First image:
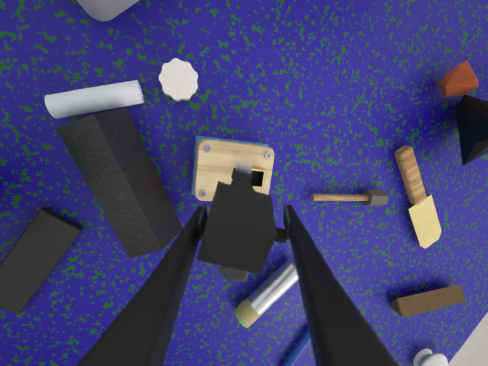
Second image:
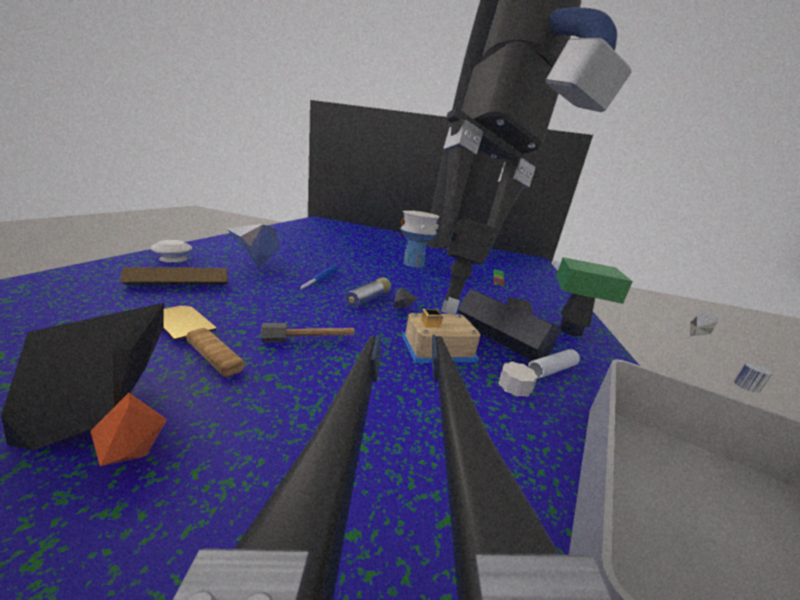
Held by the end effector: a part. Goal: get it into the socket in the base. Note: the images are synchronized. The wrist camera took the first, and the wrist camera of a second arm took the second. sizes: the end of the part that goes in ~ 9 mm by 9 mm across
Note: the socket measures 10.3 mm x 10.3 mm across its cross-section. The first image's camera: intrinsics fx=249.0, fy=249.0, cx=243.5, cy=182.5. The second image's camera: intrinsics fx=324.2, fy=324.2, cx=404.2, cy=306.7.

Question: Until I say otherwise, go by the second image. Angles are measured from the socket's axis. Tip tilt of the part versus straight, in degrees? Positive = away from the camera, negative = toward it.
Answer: -20°
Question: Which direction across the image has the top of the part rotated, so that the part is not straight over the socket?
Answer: Right
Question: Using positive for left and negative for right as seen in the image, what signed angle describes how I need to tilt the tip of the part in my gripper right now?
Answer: -6°
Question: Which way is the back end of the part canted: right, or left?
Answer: It's canted right.
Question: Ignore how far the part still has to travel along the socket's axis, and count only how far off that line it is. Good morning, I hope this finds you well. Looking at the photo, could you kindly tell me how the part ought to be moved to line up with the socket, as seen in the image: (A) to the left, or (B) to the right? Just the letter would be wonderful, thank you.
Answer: A
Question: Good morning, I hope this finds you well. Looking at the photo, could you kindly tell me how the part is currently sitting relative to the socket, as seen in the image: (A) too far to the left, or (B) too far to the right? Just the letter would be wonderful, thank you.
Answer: B
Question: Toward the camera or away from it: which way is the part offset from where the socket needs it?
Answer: Toward
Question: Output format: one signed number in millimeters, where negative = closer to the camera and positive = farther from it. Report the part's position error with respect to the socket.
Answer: -1.4
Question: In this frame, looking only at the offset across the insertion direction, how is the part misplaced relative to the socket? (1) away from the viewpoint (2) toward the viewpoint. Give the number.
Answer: 2
